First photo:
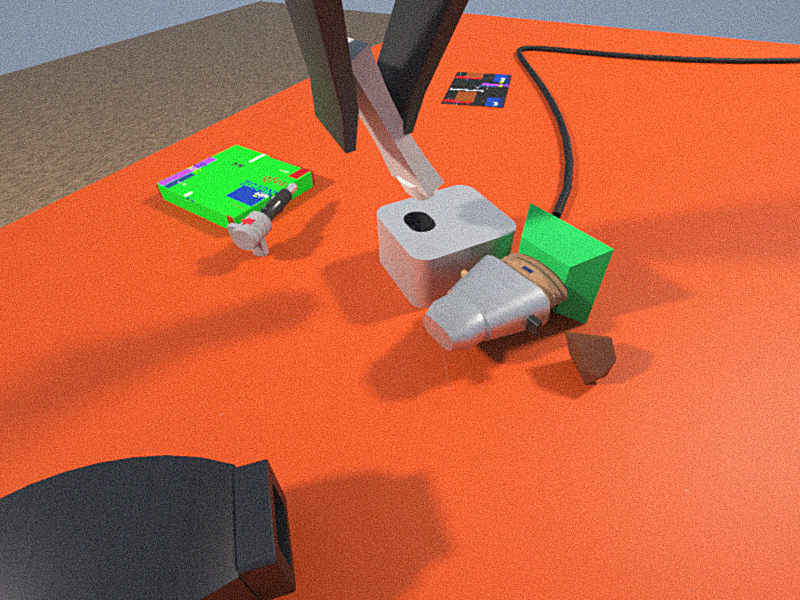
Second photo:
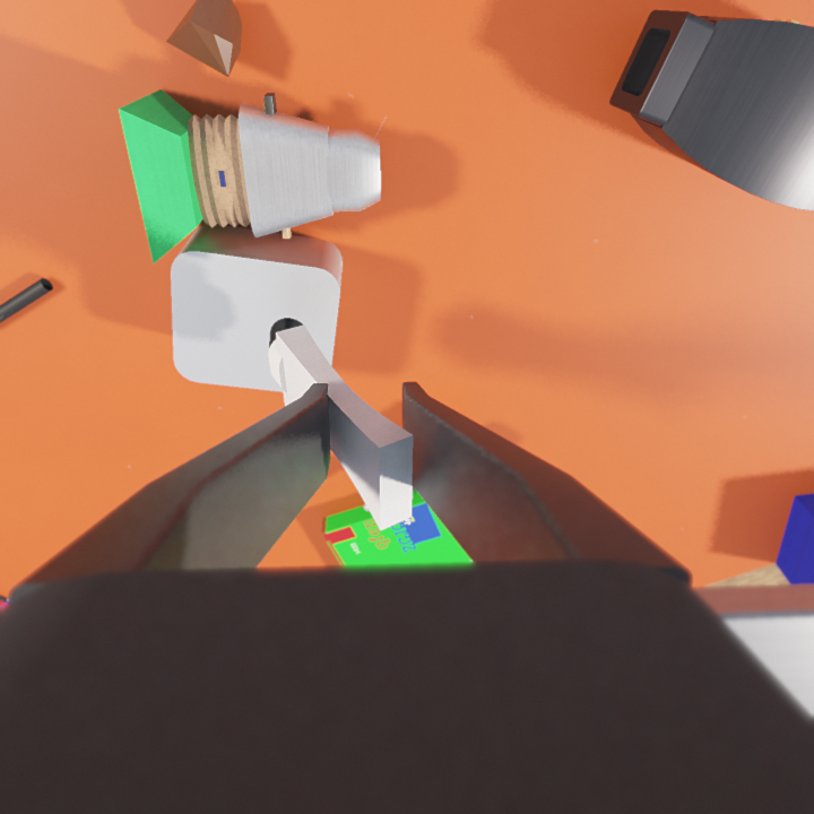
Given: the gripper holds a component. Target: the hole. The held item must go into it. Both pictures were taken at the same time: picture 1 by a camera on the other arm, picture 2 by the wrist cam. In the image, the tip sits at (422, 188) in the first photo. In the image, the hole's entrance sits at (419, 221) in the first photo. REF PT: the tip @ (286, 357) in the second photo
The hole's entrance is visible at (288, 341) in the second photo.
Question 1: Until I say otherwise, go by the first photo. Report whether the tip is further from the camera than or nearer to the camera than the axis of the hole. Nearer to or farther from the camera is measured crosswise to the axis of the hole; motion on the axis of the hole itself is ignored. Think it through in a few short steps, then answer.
The first photo: tip at (422, 188), hole at (419, 221)
The second photo: tip at (286, 357), hole at (288, 341)
Let g be the gap along the axis, d the offset away from the first photo's camera, and s the offset to the right in the first photo
s ≈ 1.3 mm
In the first photo it looks 14.3 mm out along the axis: 0.83 g + 0.56 d = 14.3
In the second photo it looks 5.2 mm out along the axis: 0.47 g + 0.82 d - 0.32 s = 5.2
Solving: g = 20.6 mm, d = -4.9 mm
Answer: Nearer
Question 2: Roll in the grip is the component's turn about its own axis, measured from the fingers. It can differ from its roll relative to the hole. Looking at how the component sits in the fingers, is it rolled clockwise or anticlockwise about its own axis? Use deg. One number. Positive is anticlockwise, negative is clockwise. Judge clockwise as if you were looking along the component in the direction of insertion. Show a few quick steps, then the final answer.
Across its tip, its midline runs from (413, 197) to (431, 178)
Square in the fingers, that would run from (413, 197) to (431, 178)
So it's rolled about 0°
Answer: 0
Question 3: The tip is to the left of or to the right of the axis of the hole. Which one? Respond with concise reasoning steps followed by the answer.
Tip at (422, 188), hole at (419, 221)
Gap along the axis ≈ 20.5 mm
Pushed straight in, it lands at (422, 227)
Its miss has a component of 2.8 px to the right
Scale that way ≈ 2.13 px/mm
Offset = 2.8 / 2.13 = 1.3 mm
Answer: Right
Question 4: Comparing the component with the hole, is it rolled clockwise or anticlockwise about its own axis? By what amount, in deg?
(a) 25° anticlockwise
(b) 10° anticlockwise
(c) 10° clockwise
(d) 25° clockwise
b
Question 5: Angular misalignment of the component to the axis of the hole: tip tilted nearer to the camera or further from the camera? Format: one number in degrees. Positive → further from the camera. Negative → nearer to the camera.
16
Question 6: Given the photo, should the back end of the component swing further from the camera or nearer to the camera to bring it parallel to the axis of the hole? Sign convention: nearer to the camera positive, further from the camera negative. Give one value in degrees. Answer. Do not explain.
-16
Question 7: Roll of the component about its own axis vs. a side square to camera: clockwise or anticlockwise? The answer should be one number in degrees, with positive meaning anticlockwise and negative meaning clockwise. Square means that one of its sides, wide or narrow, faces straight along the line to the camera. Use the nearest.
19
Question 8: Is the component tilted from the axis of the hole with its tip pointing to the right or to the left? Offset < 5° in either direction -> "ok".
Right
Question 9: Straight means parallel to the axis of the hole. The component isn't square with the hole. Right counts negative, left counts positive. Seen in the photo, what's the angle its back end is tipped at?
24°
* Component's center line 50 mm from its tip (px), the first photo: (365, 93)
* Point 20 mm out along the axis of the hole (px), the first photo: (419, 183)
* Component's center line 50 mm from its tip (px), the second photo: (360, 443)
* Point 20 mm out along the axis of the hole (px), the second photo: (282, 369)
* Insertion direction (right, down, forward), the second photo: [-0.04, -0.54, 0.84]
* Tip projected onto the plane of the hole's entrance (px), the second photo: (292, 329)
